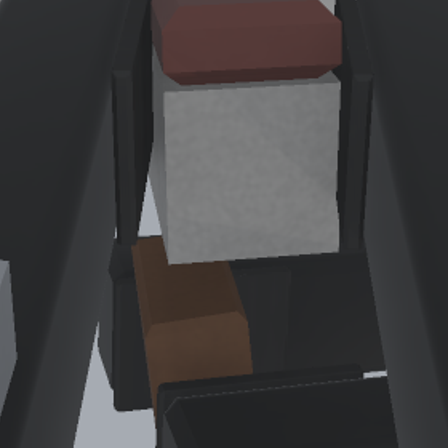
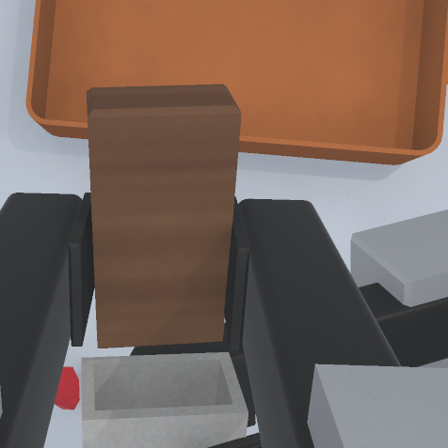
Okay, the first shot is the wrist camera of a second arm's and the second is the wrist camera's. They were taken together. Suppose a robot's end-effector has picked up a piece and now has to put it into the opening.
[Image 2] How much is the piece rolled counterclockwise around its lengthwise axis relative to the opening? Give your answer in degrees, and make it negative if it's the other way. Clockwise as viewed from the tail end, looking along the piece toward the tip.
0
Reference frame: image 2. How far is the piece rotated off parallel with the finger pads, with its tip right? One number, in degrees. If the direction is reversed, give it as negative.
1
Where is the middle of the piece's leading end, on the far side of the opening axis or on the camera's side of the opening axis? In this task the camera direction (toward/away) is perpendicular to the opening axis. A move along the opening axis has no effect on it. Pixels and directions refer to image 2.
Far side
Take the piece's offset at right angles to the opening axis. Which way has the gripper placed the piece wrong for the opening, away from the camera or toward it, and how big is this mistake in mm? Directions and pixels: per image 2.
Away from the camera, 5.2 mm.
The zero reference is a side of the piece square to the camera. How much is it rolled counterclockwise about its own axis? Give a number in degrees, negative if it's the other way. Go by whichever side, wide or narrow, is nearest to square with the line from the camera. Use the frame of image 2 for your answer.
7
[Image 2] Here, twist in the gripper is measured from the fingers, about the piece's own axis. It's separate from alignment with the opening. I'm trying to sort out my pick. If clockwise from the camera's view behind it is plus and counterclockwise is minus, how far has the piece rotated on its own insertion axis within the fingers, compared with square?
-7°
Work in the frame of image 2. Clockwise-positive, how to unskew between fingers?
+7°
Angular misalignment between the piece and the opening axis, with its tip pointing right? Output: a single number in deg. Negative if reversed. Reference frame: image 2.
1
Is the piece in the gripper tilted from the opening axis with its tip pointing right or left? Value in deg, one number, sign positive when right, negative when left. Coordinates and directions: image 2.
1
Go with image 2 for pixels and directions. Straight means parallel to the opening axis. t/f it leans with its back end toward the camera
true
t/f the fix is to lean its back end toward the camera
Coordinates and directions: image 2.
false
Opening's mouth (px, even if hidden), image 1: [233, 203]
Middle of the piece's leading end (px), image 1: [184, 272]
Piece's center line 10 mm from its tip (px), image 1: [193, 355]
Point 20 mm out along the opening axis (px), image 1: [235, 374]
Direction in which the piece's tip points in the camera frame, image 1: [-0.10, -0.95, -0.31]
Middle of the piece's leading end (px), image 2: [157, 328]
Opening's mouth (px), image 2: [160, 383]
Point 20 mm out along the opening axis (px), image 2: [164, 282]
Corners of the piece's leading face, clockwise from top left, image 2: [100, 316], [208, 310], [216, 341], [102, 348]
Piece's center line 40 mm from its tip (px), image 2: [161, 109]
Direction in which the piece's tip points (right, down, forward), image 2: [0.00, 0.85, 0.52]
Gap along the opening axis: 7.6 mm
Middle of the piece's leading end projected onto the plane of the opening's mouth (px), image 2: [156, 364]
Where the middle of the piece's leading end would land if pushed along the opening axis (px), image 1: [182, 206]
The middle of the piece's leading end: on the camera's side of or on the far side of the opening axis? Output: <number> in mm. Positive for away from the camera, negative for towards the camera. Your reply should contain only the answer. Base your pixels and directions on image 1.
-0.4
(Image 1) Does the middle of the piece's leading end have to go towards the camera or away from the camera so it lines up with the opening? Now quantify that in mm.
Away, 0.4 mm
